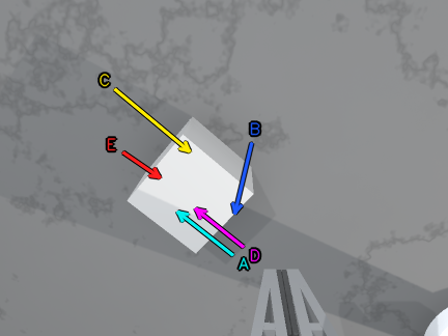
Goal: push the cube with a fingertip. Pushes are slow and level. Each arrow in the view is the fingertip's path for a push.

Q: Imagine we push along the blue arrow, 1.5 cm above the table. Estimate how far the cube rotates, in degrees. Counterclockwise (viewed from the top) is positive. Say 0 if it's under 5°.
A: -45
